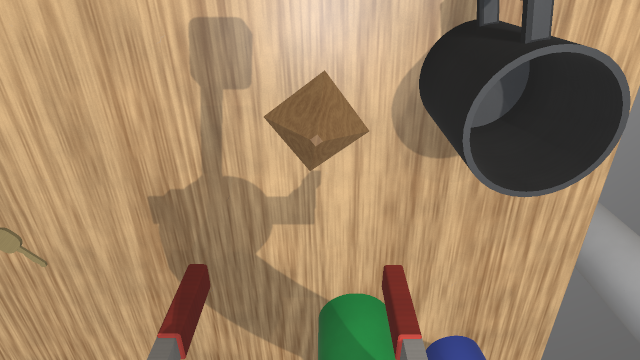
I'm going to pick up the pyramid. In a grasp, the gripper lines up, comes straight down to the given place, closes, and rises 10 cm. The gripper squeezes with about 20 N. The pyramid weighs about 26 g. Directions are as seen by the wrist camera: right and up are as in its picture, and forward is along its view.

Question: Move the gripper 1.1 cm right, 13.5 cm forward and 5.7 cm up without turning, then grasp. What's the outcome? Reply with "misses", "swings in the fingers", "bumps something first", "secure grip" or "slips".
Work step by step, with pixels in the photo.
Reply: Open fingertips: (274, 157) and (368, 157)
Their height above the table: 1.8 cm
Way in: clear.
The fingers overlap it by 0.5 cm from their tips.
They meet a corner or a slope.
That's too steep for friction to hold.
Answer: slips

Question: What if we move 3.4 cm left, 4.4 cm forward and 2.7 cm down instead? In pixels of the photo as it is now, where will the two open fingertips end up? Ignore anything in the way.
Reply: (168, 305) and (304, 306)

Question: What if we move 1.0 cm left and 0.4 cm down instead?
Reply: (185, 285) and (358, 286)

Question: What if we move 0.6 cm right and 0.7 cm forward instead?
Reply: (227, 271) and (394, 272)

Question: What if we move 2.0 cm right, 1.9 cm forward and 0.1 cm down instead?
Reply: (264, 266) and (419, 267)
